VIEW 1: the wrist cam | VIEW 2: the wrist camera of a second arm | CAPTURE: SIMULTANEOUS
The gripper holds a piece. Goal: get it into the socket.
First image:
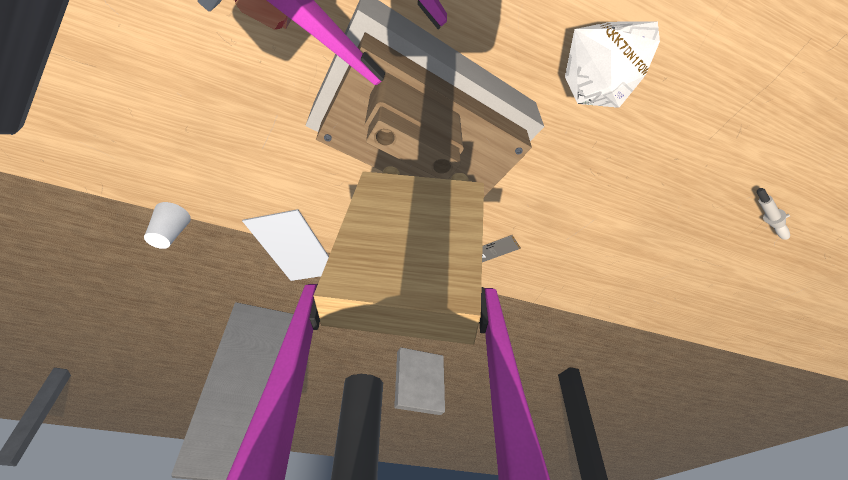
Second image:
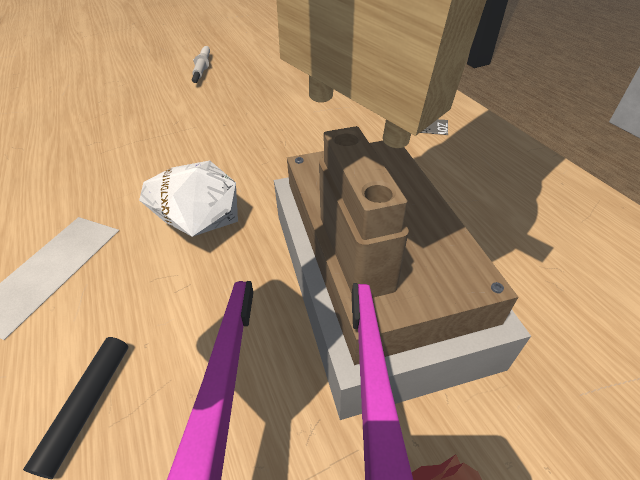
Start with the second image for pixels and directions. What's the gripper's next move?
Swing the piece's back end 3 degrees left and 7 degrees away from the camera, pivoting on its tip. Turn it 30 degrees clockwise, as seen from its back end. Shift the piece 2.4 mm right and 5.5 mm toward the camera. Then push it straight in.
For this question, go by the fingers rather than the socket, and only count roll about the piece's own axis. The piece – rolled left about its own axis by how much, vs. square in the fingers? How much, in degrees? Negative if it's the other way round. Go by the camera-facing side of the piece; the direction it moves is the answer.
0
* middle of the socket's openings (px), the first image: (414, 153)
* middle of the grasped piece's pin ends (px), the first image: (425, 176)
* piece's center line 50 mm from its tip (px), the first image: (409, 254)
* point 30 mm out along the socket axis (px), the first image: (413, 195)
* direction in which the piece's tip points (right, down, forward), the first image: [0.13, -0.70, 0.71]
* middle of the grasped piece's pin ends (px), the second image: (356, 117)
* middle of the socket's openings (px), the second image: (361, 162)
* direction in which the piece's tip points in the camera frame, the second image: [-0.02, 0.60, 0.80]
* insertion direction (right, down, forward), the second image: [0.02, 0.69, 0.72]
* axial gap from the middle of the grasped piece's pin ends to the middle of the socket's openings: 13.3 mm
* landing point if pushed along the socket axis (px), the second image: (354, 152)
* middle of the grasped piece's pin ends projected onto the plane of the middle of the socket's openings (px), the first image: (425, 158)
